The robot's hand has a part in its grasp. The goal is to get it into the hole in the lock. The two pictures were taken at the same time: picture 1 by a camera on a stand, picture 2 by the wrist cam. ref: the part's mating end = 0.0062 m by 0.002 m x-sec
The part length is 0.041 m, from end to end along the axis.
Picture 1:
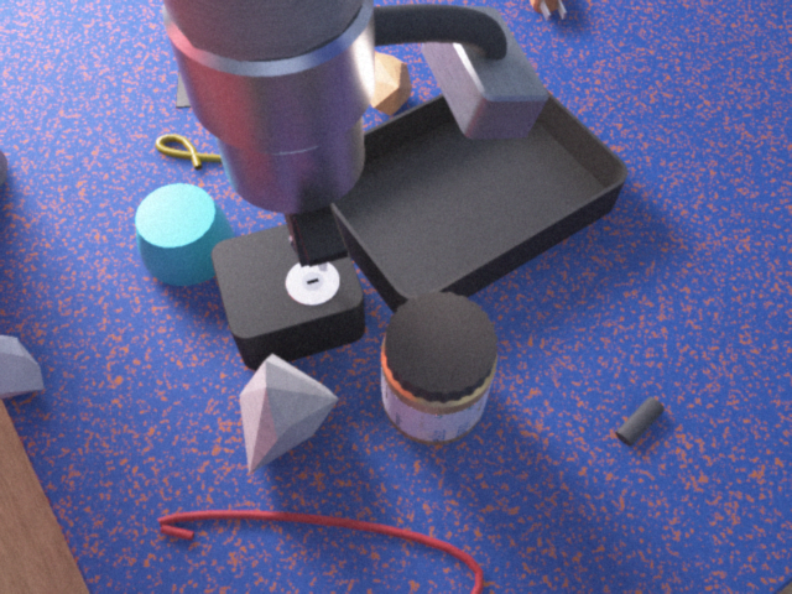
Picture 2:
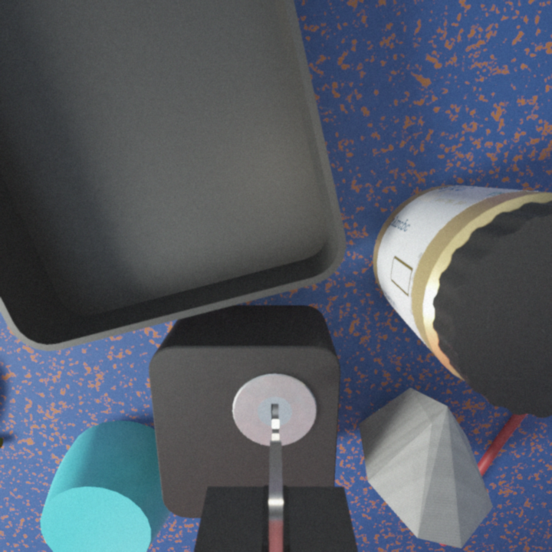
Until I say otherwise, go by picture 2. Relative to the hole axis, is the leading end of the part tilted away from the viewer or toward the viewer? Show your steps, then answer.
If it were straight, the part would be seen about 35° from end-on
It's seen about 44° from end-on
Its rear end leans 44 - 35 = 9° away from the viewer, so its leading end points toward the viewer
So: toward
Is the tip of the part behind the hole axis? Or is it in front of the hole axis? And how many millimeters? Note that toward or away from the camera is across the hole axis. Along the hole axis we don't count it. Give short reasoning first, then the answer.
Picture 2: leading end at [275, 406], hole at [274, 411]
Picture 1: leading end at [325, 270], hole at [312, 281]
Let g be the gap along the axis, d the offset away from picture 2's camera, and s the offset to the right in picture 2
s ≈ 0.2 mm
In picture 2 it looks -1.8 mm out along the axis: 0.59 g + 0.81 d = -1.8
In picture 1 it looks 7.9 mm across the axis (right is positive): -0.99 d + 0.12 s = 7.9
Solving: g = 7.9 mm, d = -8.0 mm
So: 8.0 mm in front
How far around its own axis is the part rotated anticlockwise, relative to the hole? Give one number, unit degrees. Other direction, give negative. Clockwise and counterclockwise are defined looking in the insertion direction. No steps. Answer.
0
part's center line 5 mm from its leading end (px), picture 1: [323, 265]
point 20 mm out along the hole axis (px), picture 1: [309, 261]
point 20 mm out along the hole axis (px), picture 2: [274, 453]
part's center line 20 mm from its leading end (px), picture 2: [275, 459]
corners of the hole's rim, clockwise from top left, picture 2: [271, 403], [278, 403], [278, 420], [271, 420]
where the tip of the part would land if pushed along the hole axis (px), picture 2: [275, 392]
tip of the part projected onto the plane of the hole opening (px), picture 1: [326, 277]
